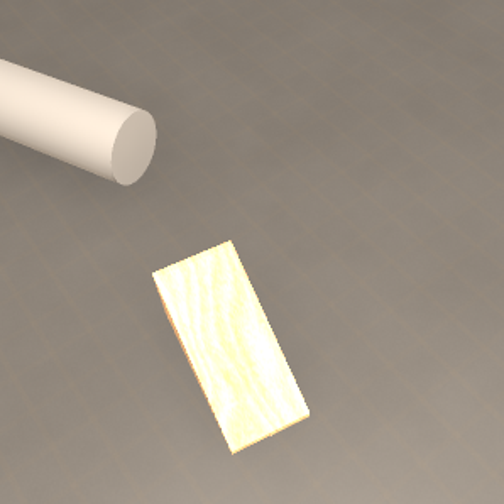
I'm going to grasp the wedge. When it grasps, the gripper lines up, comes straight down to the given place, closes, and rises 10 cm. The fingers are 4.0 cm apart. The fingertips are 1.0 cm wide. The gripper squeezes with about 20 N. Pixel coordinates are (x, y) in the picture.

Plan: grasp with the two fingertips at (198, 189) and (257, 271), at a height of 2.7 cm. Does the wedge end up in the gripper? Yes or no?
No
